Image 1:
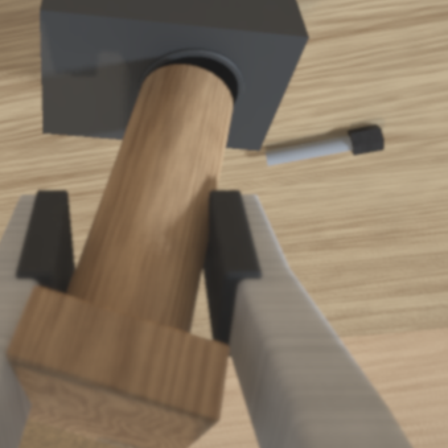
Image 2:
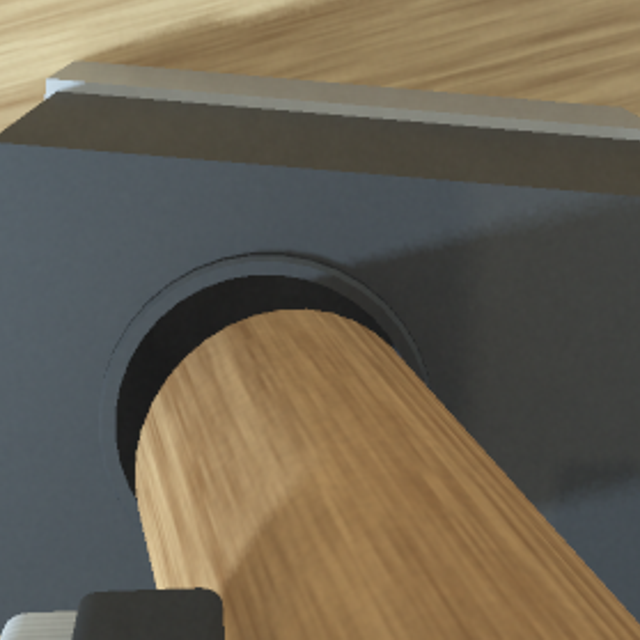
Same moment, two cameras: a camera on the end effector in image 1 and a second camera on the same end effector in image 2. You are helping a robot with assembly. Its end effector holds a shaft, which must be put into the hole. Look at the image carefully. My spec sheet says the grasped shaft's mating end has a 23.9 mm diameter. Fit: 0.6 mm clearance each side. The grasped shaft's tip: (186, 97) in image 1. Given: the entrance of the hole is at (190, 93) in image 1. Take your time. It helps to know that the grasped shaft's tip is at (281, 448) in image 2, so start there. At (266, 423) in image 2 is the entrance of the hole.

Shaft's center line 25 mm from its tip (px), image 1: (167, 169)
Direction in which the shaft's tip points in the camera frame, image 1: [0.24, -0.73, 0.65]
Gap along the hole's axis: 2.6 mm
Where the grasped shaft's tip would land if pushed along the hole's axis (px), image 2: (281, 434)
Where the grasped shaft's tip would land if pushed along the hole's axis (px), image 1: (186, 91)

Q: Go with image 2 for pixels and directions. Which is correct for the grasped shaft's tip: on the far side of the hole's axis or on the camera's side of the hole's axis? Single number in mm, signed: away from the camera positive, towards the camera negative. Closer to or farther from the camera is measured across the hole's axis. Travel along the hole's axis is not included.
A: 0.9

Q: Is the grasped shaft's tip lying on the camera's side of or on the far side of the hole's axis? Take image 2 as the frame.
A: Far side

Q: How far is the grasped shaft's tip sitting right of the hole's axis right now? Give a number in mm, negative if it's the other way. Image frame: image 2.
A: 1.3

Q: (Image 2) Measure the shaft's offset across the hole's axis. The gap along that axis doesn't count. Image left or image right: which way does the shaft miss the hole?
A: Image right

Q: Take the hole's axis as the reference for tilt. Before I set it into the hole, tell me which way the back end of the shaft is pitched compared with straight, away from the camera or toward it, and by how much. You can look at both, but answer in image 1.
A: Toward the camera by 2°

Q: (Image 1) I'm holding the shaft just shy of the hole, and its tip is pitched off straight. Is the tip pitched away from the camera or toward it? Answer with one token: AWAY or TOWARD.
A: AWAY

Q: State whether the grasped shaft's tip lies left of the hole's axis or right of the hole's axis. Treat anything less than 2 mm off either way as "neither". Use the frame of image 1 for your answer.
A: neither
